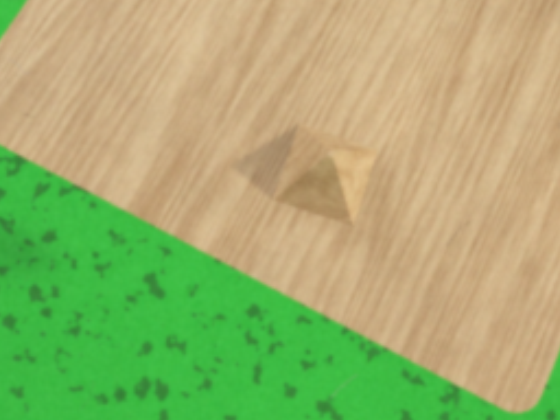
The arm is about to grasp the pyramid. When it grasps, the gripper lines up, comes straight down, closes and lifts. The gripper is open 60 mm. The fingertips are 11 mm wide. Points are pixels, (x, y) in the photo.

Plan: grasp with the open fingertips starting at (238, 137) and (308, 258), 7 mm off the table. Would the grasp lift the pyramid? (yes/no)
no
